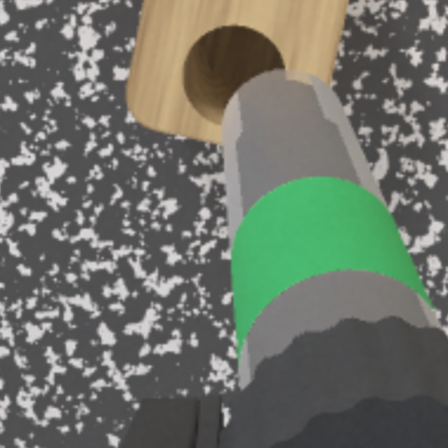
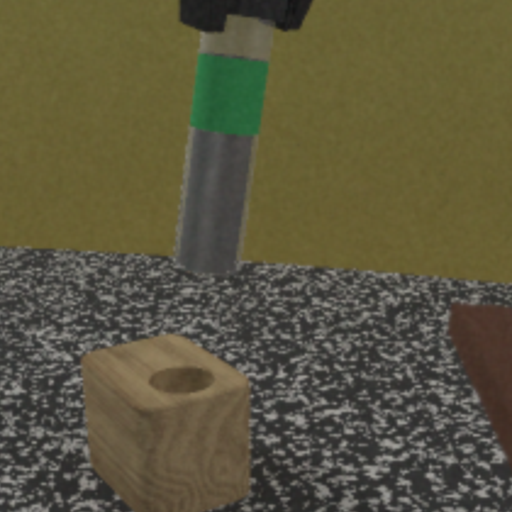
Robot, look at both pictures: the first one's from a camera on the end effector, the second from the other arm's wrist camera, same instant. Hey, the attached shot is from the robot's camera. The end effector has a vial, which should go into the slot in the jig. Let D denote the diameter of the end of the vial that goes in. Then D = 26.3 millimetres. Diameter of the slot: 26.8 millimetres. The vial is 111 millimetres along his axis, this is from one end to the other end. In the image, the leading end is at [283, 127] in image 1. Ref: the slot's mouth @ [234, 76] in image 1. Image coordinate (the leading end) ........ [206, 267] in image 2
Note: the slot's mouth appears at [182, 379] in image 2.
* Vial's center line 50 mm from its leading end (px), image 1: [312, 241]
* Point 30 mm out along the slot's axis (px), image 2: [179, 309]
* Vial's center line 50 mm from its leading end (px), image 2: [222, 142]
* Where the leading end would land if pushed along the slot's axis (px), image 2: [208, 371]
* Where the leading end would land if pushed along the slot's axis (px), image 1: [286, 81]

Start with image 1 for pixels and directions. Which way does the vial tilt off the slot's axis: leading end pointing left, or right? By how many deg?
Left, 6 degrees

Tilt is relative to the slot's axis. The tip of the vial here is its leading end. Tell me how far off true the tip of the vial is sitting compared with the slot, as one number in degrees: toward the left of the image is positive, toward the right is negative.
6°

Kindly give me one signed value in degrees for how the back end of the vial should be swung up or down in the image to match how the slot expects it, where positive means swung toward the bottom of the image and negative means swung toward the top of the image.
-6°
